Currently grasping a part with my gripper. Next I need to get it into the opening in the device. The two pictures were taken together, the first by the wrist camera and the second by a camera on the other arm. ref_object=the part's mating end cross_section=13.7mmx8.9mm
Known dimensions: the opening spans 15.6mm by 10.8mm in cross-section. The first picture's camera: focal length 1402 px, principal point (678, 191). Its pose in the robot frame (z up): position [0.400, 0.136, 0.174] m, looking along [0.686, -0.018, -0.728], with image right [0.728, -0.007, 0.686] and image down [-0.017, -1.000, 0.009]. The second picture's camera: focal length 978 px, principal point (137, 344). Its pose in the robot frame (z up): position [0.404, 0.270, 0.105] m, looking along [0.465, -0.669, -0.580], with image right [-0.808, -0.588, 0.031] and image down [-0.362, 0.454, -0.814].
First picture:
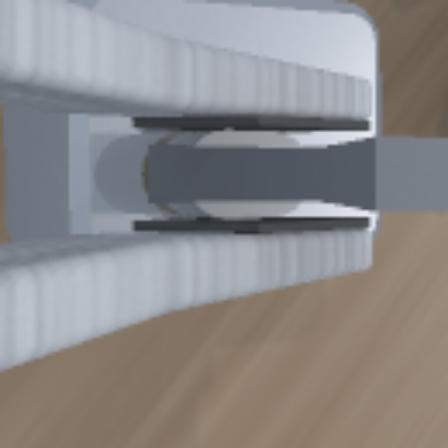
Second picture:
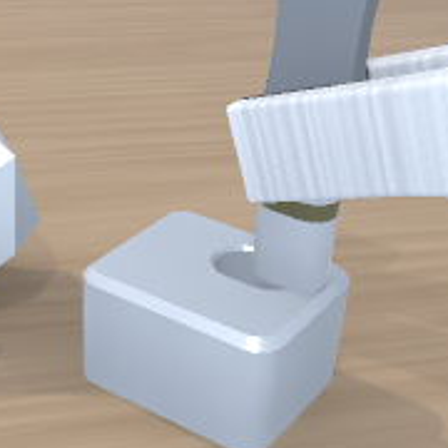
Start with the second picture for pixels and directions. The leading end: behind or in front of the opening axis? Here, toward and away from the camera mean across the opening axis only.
In front

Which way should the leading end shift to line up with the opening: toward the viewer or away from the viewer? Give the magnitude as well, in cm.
0.2 cm away

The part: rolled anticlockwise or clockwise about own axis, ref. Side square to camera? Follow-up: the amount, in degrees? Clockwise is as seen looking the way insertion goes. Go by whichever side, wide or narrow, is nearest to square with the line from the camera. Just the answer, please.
25 degrees clockwise

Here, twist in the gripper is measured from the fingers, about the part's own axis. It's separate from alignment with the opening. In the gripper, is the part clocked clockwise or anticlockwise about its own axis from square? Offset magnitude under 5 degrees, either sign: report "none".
none
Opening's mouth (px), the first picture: (201, 166)
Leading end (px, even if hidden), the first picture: (153, 174)
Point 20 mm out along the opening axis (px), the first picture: (284, 166)
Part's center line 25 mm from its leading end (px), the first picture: (255, 174)
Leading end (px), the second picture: (288, 275)
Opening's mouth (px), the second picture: (257, 266)
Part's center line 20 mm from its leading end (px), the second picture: (303, 169)
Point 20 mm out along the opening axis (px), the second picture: (269, 162)
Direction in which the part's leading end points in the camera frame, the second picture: [-0.03, 0.81, 0.58]
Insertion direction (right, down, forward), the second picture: [-0.03, 0.81, 0.58]
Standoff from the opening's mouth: 0.0 cm
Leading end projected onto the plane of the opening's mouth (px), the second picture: (288, 275)
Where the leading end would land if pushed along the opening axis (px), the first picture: (152, 174)

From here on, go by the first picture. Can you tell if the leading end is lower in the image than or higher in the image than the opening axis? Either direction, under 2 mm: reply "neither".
neither

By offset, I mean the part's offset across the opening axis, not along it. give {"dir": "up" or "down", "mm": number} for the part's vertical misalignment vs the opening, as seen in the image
{"dir": "down", "mm": 1}
